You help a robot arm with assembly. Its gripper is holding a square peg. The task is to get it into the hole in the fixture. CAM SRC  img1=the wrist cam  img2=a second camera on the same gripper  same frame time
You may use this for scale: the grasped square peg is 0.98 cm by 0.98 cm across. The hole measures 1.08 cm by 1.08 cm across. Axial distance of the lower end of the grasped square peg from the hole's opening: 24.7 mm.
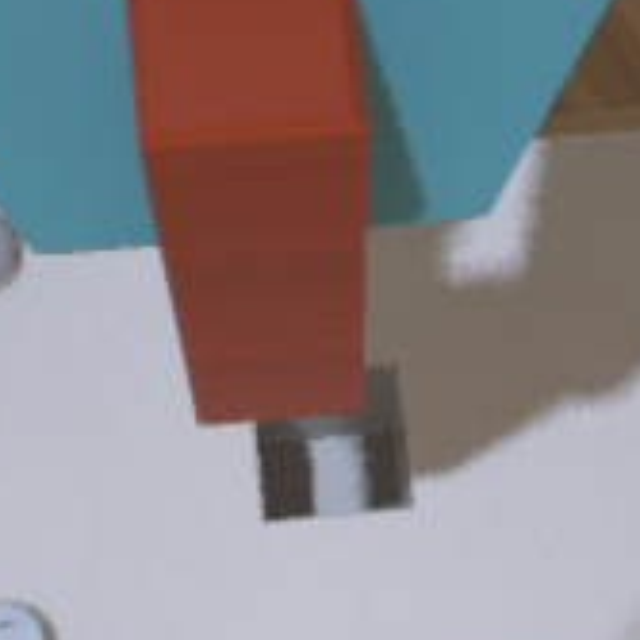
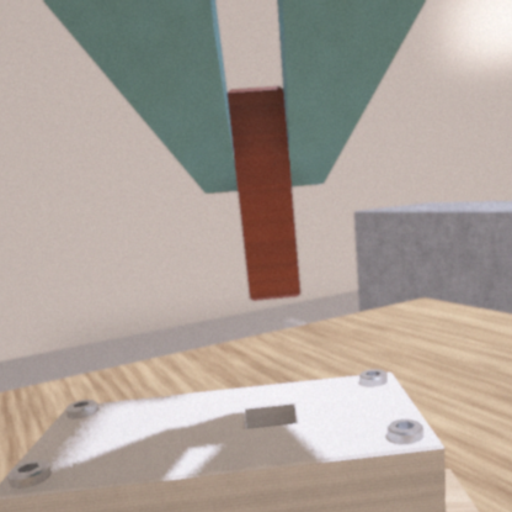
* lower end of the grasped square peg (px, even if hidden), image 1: (273, 344)
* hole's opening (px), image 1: (331, 440)
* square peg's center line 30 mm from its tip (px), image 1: (250, 109)
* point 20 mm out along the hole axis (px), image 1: (329, 339)
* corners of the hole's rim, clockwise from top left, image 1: (249, 375), (398, 361), (414, 505), (264, 520)
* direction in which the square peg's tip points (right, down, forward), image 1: [-0.04, 0.15, 0.99]
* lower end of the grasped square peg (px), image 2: (275, 294)
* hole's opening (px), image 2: (269, 415)
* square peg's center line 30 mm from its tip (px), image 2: (259, 135)
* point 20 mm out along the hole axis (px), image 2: (260, 321)
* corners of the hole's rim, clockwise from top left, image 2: (244, 407), (294, 402), (297, 422), (243, 428)
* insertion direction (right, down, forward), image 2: [0.08, 0.96, 0.26]
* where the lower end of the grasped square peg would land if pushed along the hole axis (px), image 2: (286, 409)
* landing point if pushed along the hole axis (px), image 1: (285, 469)
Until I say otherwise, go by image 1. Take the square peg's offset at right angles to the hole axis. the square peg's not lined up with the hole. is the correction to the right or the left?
to the right
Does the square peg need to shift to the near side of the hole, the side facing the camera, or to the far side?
far
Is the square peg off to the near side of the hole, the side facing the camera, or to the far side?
near
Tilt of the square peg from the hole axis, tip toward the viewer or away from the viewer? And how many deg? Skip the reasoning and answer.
0°
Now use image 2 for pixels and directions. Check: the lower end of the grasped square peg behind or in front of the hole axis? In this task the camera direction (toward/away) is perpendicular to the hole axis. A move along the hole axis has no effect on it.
behind
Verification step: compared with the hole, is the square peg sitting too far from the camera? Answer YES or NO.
YES
